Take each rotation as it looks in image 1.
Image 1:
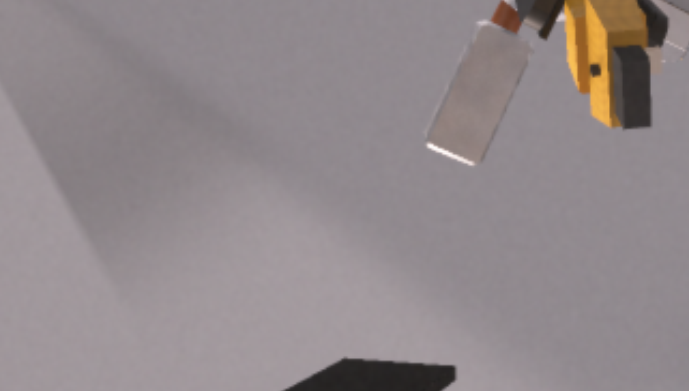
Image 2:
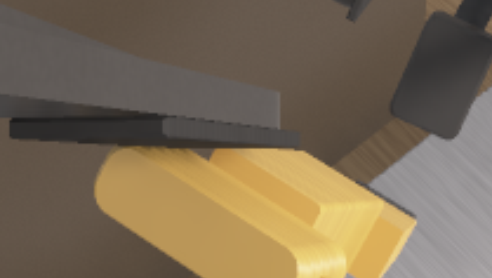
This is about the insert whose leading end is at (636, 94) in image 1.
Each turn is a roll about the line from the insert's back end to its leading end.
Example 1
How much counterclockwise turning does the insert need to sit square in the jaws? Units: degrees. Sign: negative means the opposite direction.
-30
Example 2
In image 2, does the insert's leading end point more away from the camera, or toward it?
Away
